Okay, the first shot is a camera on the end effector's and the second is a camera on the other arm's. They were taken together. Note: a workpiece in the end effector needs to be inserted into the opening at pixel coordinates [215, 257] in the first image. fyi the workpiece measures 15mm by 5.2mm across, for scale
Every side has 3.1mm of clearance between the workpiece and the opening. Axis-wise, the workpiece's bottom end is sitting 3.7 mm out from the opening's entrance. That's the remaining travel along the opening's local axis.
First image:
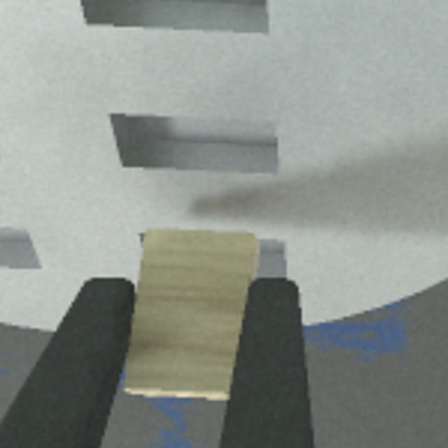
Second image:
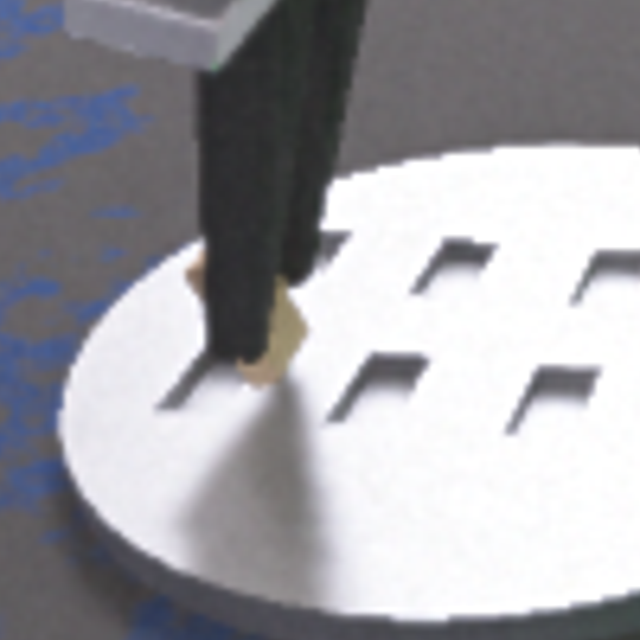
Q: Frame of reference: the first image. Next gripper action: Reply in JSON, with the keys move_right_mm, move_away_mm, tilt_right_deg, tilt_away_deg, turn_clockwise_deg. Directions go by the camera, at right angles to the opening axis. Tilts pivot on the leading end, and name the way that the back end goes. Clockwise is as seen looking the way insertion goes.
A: {"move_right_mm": 2.2, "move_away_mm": 12.1, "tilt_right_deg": -3, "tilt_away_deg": -21, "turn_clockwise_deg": 3}

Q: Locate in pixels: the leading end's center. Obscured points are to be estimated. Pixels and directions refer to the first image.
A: [203, 233]

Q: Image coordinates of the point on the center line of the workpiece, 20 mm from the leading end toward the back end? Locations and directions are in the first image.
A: [186, 383]

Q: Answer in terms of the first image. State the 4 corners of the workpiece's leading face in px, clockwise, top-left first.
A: [145, 227], [254, 231], [260, 239], [154, 235]

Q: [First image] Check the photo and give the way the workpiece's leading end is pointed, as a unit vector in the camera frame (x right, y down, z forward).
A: [0.05, -0.93, 0.36]

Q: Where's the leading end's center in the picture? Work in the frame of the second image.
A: [284, 361]

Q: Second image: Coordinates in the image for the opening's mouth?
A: [215, 376]

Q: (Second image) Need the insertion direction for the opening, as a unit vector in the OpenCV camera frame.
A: [0.07, 0.85, 0.52]

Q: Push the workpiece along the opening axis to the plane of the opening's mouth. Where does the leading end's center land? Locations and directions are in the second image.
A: [287, 381]

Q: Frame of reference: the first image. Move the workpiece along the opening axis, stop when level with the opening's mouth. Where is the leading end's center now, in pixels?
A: [207, 211]
